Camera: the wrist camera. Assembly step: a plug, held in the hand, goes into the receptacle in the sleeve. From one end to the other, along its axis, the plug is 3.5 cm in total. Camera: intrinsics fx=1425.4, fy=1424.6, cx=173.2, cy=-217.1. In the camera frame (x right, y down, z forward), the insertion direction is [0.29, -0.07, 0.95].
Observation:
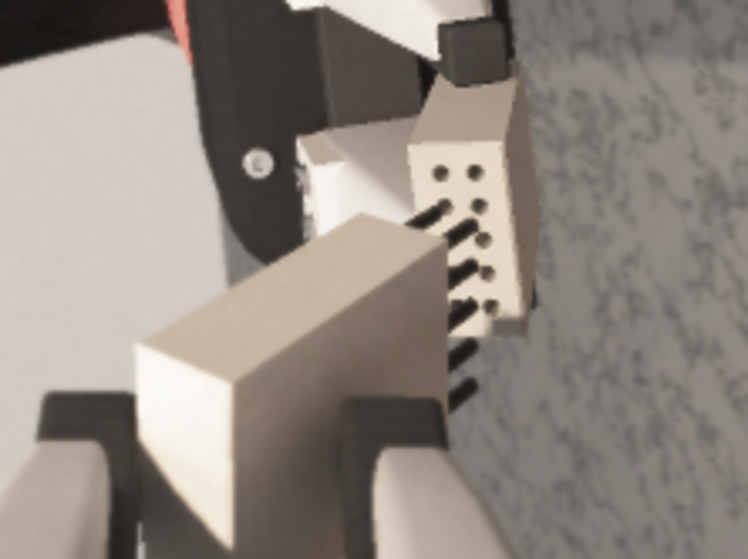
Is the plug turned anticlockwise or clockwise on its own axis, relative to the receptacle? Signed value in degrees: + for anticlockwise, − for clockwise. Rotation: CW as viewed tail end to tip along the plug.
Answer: -8
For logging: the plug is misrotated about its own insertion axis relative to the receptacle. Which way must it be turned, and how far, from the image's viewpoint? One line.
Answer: counterclockwise 8 degrees
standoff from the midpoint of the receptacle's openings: 26.9 mm
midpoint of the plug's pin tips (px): [453, 298]
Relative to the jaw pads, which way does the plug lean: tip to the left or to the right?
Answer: right
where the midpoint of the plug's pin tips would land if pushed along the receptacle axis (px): [480, 189]
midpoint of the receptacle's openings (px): [466, 241]
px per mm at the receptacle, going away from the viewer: 9.3
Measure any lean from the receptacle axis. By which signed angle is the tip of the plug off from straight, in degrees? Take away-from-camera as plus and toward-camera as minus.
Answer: -9°
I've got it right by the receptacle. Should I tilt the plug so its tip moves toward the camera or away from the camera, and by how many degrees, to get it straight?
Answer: Tip away from the camera, 9°
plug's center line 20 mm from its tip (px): [314, 401]
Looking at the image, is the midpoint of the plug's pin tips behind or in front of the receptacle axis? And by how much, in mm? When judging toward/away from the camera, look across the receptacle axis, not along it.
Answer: 5.7 mm in front
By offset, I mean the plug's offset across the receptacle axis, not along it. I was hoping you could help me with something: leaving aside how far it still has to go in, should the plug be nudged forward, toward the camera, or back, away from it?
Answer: back
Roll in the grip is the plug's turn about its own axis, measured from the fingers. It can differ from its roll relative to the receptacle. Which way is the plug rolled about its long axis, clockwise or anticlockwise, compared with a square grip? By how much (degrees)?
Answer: 1 deg anticlockwise
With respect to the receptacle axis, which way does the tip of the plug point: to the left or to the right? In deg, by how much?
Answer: 23 deg right
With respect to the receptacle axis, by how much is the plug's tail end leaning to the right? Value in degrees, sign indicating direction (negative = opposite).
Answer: -23
